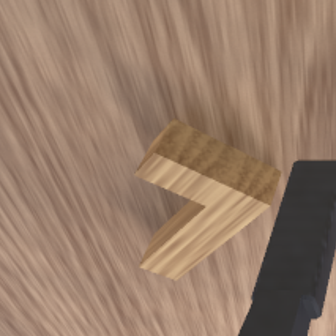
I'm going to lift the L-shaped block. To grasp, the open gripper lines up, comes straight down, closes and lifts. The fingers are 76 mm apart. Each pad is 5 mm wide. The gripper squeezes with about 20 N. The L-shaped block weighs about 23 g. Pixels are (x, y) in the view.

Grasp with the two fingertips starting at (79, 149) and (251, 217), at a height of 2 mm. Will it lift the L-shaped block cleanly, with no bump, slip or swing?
Yes
